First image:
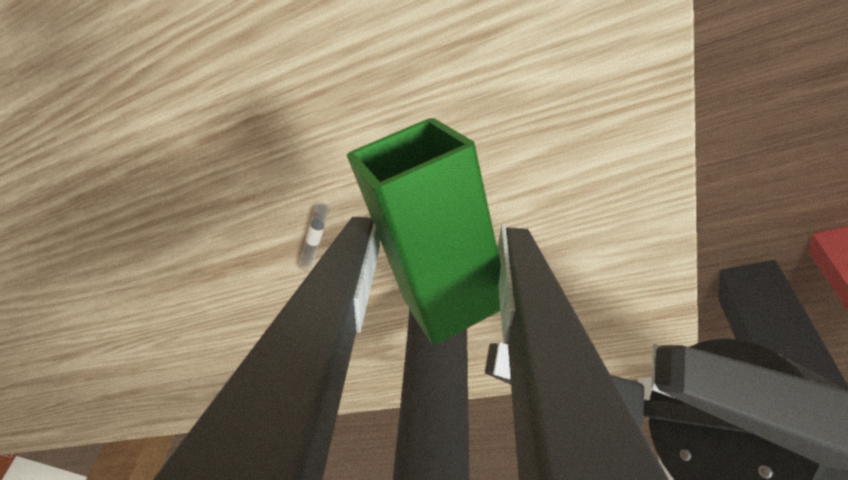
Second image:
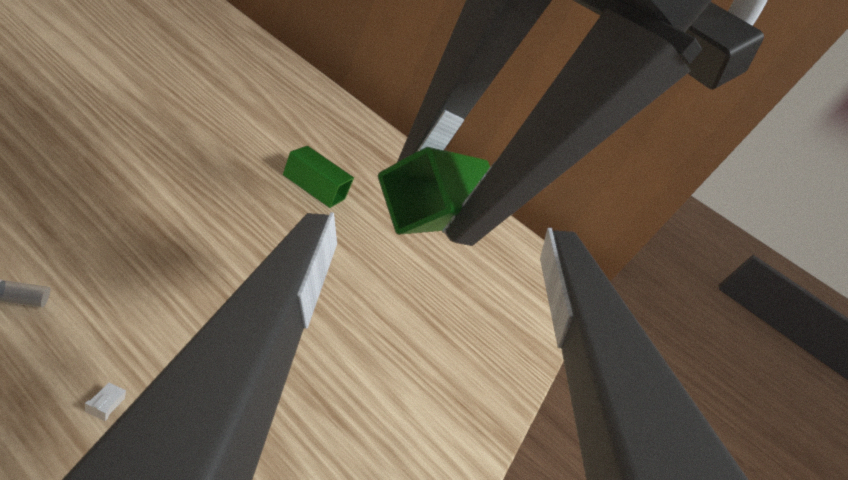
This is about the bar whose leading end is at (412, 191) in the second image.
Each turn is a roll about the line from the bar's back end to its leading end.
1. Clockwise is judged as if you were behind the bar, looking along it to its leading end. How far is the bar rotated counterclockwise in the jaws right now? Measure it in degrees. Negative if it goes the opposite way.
27.7
